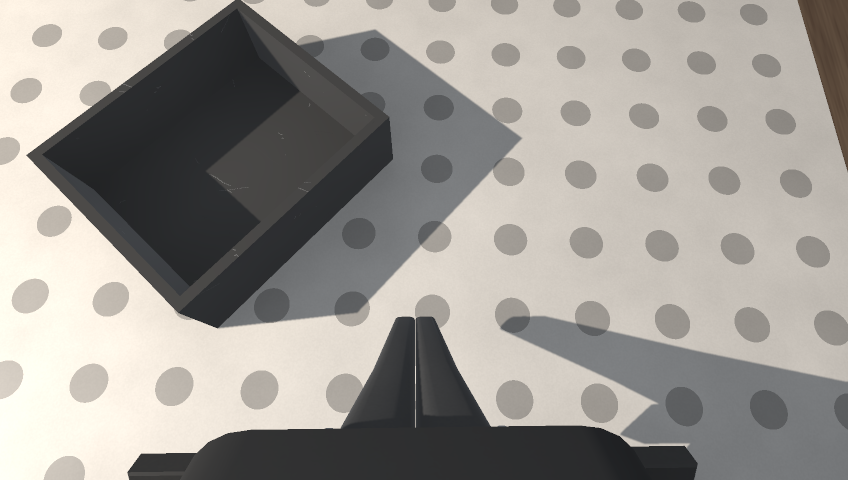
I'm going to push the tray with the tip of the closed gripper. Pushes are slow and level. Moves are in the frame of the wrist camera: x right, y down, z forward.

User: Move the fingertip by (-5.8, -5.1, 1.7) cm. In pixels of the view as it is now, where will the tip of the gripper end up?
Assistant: (264, 180)

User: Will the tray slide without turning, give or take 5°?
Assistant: Yes.
